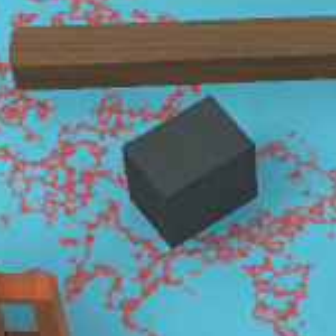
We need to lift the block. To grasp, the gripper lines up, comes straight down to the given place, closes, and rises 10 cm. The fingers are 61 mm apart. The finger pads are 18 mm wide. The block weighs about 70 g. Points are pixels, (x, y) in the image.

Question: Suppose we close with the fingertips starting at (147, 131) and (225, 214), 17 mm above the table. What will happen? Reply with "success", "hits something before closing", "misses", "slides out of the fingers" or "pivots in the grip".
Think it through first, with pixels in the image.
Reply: Way in: clear.
The fingers overlap it by 27 mm from their tips.
Width at the pads: 35 mm
Once gripped, the pads press on it head-on.
Weight: about 70 g
Center of mass: (191, 172), 1 mm horizontally from the middle of where it's gripped
The pads can hold that.
Answer: success
